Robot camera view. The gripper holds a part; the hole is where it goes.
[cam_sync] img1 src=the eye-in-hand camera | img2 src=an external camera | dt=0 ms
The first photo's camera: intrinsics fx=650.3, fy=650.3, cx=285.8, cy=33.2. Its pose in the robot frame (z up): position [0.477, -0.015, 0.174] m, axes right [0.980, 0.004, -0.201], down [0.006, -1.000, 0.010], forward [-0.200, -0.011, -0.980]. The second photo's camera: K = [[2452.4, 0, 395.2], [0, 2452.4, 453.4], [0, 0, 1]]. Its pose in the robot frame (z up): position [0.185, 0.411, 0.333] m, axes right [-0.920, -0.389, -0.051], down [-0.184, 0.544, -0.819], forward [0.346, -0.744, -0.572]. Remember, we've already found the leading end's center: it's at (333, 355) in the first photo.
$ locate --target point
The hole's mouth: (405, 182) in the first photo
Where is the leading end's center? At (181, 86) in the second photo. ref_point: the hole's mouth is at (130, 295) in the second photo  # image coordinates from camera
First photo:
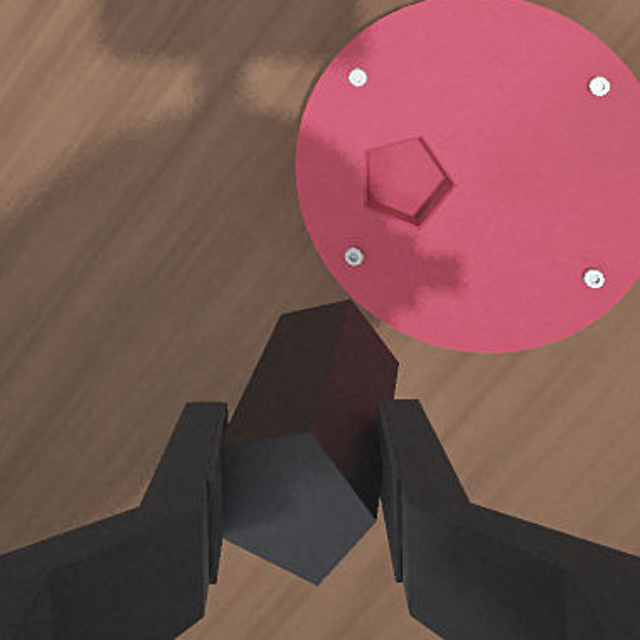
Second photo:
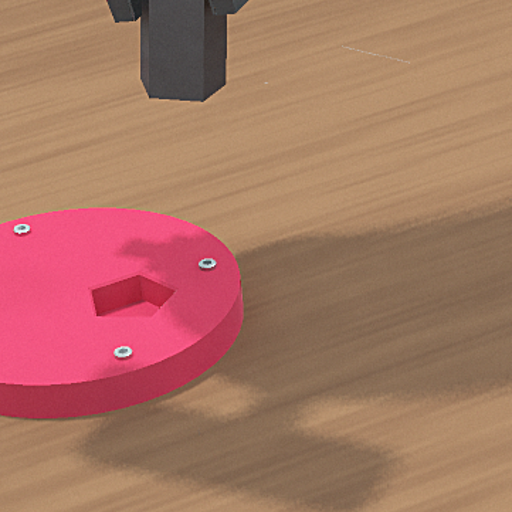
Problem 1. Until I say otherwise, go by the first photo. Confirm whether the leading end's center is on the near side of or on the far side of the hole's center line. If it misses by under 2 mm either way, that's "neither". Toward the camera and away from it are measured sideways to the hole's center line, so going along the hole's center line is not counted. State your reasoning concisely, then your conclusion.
The first photo: leading end at (333, 355), hole at (405, 182)
The second photo: leading end at (181, 86), hole at (130, 295)
Let g be the gap along the axis, d the offset away from the first photo's camera, and s the offset to the right in the first photo
s ≈ -7.6 mm
In the first photo it looks 31.0 mm out along the axis: 0.23 g + 0.97 d + 0.1 s = 31.0
In the second photo it looks 50.0 mm out along the axis: 0.86 g + 0.38 d + 0.34 s = 50.0
Solving: g = 52.1 mm, d = 20.4 mm
Answer: far side
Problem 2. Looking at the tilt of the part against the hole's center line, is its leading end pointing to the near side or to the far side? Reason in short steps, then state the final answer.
Leading end at (333, 355)
30 mm back along its center line: (291, 494)
If it were straight, that would be at (303, 469)
The difference has a component of 29.1 px to the far side
At about 7.44 px/mm, that's 29.1 / 7.44 = 3.9 mm
Its tail end leans asin(3.9 / 30) = 7° that way, so its leading end points to the near side
Answer: near side
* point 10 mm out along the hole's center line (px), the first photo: (404, 192)
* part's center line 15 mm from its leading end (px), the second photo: (181, 29)
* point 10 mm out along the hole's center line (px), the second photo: (126, 262)
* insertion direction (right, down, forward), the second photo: [0.05, 0.82, 0.57]
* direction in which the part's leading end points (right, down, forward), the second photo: [-0.05, 0.87, 0.50]
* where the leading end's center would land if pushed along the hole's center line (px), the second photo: (201, 267)
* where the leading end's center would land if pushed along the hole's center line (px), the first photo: (360, 253)
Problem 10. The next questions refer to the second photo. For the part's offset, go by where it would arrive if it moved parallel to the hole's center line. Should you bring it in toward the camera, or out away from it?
In toward the camera
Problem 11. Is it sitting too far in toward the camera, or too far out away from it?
Too far out away from it
